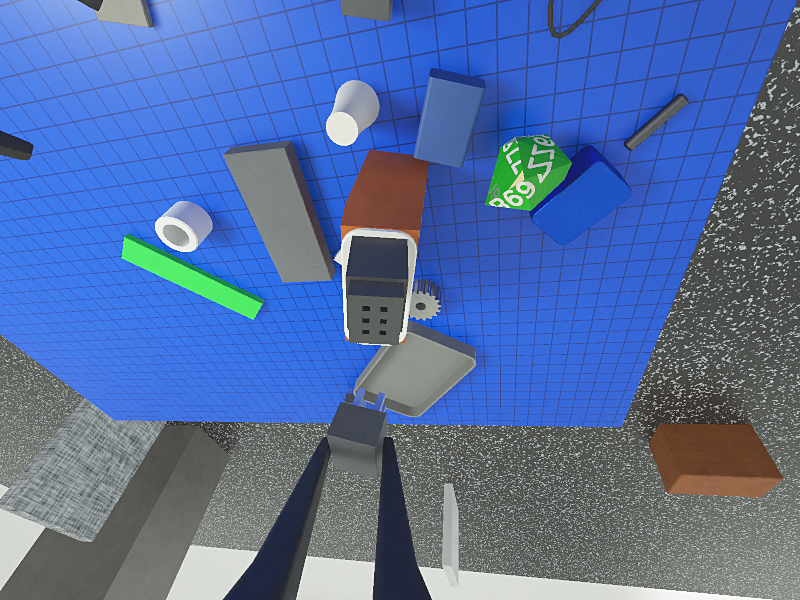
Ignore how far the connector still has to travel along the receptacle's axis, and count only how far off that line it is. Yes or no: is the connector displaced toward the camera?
No
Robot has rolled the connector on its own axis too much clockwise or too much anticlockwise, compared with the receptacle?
anticlockwise
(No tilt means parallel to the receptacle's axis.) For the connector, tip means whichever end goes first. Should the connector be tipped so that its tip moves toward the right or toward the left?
Its tip should move toward the left.
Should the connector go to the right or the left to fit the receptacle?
It should go to the left.
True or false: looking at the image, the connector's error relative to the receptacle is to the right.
True
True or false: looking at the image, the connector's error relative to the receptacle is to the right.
True
